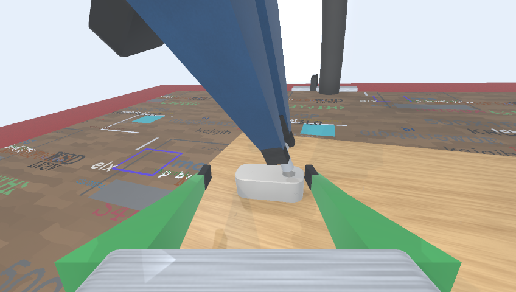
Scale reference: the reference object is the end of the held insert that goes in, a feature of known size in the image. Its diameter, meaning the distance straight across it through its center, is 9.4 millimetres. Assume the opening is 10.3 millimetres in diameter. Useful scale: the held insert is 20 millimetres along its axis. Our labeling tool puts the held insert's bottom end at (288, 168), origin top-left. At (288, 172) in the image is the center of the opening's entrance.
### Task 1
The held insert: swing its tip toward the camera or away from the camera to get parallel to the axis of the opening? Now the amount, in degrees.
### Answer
toward, 5°
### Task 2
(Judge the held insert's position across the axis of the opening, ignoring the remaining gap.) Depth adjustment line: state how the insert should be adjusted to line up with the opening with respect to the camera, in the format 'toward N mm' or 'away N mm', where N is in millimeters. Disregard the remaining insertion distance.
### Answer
away 4 mm
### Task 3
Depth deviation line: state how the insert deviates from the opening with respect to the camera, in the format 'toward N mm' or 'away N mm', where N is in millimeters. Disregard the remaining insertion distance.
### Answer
toward 4 mm
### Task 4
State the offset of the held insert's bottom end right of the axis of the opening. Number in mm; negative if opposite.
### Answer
-1
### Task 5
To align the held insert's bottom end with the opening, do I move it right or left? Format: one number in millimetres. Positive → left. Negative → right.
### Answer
-1
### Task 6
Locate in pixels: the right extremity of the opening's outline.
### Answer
(295, 173)
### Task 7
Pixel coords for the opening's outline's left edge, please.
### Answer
(282, 172)
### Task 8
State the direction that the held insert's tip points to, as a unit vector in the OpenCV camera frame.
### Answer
[0.37, 0.81, 0.46]
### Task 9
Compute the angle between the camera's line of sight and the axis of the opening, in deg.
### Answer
55°
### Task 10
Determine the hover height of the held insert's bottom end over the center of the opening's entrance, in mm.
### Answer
8 mm
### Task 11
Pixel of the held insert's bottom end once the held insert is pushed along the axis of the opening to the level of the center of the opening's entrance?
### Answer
(287, 176)
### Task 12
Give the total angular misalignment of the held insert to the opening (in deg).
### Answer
18°
